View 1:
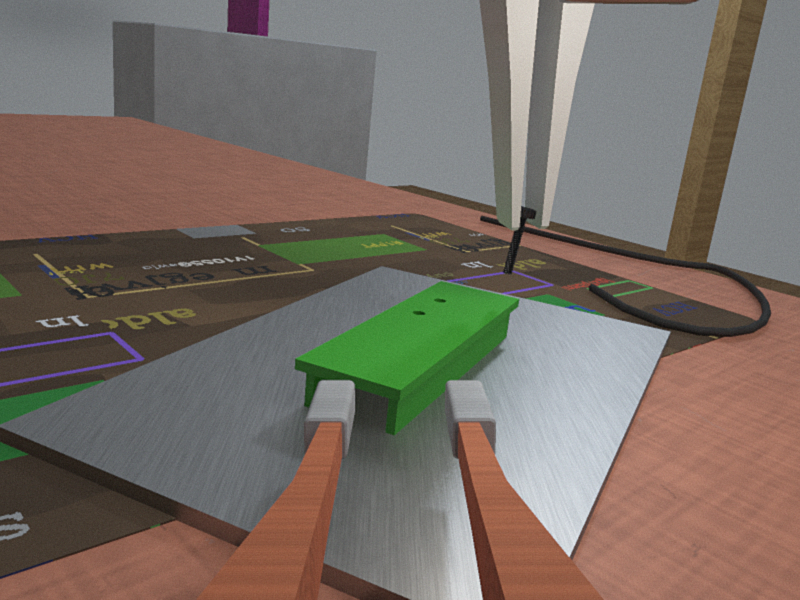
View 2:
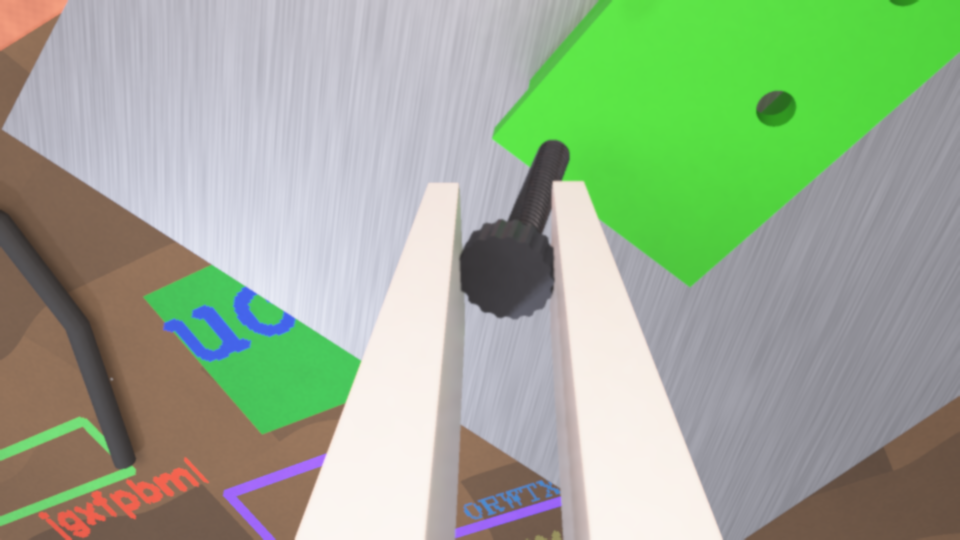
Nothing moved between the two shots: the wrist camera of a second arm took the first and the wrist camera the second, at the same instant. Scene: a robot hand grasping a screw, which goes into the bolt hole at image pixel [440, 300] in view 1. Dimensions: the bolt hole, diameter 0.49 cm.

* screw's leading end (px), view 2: (554, 153)
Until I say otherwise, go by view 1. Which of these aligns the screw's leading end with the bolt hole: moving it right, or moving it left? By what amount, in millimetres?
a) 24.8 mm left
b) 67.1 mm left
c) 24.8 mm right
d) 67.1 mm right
a
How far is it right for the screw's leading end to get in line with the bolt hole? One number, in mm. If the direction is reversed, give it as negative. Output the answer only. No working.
-24.8
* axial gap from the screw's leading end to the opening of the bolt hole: 11.9 mm
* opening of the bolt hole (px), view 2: (776, 108)
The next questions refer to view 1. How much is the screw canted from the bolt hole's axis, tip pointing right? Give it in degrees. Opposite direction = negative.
-7
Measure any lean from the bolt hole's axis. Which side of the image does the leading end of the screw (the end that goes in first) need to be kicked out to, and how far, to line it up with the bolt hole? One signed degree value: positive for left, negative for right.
-7°
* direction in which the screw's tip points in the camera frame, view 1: [-0.22, 0.94, 0.26]
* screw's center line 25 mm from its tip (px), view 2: (508, 269)
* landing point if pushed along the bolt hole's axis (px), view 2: (559, 111)
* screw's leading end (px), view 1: (507, 273)
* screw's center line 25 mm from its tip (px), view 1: (523, 212)
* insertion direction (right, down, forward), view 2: [0.10, -0.55, 0.83]
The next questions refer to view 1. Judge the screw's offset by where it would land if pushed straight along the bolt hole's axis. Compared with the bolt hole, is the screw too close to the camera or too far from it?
Too far
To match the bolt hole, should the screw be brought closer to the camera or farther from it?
Closer
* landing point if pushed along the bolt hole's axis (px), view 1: (503, 301)
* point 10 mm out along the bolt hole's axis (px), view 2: (787, 144)
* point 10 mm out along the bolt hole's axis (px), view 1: (443, 276)
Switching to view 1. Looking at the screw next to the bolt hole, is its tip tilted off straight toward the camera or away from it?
Its tip is tilted off toward the camera.
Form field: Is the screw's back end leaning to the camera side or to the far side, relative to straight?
The back end leans 3° to the far side.
